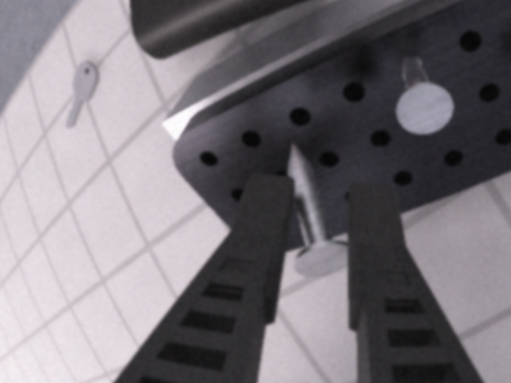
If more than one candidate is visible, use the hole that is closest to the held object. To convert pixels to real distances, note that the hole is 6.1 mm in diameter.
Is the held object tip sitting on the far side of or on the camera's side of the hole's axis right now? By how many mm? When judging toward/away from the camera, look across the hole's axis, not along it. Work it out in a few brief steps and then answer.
Tip at [293, 145], hole at [300, 116]
Gap along the axis ≈ 14.7 mm
Pushed straight in, it lands at [299, 113]
Its miss has a component of 2.8 px towards the camera
Scale that way ≈ 3.11 px/mm
Offset = 2.8 / 3.11 = 0.9 mm
So: camera's side, 0.9 mm

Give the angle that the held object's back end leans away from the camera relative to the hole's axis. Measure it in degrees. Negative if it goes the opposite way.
5

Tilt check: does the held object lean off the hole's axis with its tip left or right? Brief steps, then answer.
Tip at [293, 145]
30 mm back along its center line: [321, 249]
If it were straight, that would be at [275, 238]
The difference has a component of 48.3 px right
At about 5.27 px/mm, that's 48.3 / 5.27 = 9.2 mm
Its back end leans asin(9.2 / 30) = 18° that way, so its tip points left
So: left
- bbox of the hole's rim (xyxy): [289, 107, 311, 126]
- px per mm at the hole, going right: 3.7
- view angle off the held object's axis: 45°
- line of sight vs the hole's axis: 32°
